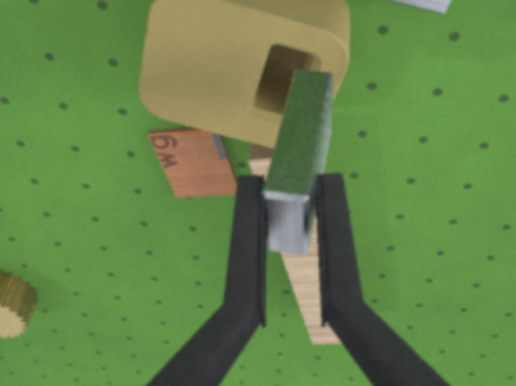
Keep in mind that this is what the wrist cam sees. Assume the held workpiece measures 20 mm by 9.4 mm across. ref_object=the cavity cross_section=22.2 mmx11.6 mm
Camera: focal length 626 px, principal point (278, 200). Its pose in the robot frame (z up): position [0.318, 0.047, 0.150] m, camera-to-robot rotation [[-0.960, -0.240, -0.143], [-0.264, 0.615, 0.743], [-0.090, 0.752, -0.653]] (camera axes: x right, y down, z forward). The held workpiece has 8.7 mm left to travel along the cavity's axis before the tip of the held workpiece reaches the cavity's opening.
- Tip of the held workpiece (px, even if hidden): (313, 100)
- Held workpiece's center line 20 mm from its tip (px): (301, 158)
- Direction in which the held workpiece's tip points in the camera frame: [0.18, -0.76, 0.62]
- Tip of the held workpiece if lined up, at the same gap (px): (278, 108)
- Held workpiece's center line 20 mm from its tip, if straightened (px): (309, 157)
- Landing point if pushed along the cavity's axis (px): (315, 78)
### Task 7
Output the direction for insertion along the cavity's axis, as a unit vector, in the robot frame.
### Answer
[0.00, 0.00, -1.00]
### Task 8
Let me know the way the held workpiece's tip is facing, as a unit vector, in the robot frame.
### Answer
[-0.08, -0.05, -1.00]
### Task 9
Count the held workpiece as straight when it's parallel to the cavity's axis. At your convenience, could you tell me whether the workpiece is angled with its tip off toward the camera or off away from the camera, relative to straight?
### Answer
Toward
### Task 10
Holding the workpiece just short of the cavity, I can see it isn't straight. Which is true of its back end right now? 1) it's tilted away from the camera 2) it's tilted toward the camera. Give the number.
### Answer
1
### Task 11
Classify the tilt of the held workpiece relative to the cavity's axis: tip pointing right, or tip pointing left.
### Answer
Right
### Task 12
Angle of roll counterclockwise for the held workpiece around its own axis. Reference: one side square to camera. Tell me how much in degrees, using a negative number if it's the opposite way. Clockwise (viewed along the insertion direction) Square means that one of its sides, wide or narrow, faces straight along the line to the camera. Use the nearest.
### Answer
9
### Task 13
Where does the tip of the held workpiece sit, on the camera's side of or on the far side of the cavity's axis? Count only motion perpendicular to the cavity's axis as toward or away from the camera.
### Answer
Camera's side
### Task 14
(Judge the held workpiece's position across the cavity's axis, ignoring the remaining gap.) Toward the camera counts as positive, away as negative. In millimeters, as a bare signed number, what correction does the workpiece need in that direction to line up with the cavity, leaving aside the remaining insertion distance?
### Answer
-3.8
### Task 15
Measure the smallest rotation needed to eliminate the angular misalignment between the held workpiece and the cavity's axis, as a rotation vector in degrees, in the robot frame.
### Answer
[3, -5, 0]
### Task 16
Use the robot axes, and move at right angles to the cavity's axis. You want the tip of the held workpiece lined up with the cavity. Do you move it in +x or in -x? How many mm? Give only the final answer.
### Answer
7.7 mm +x
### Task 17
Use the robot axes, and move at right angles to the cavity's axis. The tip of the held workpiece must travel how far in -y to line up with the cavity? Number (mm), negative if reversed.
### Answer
-5.5
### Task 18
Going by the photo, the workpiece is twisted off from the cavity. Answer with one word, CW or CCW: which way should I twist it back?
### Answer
CW
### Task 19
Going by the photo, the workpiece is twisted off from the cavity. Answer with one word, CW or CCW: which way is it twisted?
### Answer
CCW
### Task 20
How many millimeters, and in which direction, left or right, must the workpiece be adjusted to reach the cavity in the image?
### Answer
8.6 mm, left
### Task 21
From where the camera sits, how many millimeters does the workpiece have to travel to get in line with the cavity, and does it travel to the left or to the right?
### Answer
8.6 mm, to the left
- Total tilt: 6 degrees
